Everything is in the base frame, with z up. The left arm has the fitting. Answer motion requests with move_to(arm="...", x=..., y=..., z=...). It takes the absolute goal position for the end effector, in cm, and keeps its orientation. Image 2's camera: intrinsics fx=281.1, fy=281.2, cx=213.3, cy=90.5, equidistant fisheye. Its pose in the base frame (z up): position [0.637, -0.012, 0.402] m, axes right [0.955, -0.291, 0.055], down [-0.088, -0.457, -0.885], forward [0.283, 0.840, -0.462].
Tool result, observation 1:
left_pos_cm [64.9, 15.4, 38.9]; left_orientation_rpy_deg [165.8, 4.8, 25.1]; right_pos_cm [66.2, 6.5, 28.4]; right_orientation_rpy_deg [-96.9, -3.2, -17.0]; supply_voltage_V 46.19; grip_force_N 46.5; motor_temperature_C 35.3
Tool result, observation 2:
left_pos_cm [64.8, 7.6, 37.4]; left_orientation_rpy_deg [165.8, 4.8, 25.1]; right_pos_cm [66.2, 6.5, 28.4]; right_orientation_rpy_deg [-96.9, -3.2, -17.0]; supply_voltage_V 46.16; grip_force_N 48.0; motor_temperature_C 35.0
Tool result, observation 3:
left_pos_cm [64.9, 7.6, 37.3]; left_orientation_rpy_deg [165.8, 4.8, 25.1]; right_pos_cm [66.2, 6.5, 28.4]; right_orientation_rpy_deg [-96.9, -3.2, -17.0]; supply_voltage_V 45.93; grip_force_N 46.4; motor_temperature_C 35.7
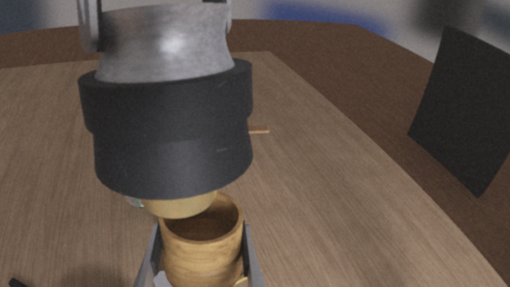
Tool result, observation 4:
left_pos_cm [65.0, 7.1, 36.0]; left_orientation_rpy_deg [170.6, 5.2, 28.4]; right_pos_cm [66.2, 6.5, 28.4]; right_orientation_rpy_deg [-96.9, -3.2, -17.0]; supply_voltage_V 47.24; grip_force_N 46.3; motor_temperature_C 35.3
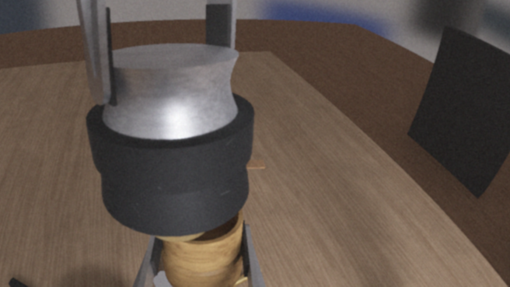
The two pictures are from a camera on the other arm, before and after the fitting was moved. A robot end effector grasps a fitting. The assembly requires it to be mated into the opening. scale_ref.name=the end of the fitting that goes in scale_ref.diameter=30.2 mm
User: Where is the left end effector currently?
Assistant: [65.0, 7.1, 36.0]
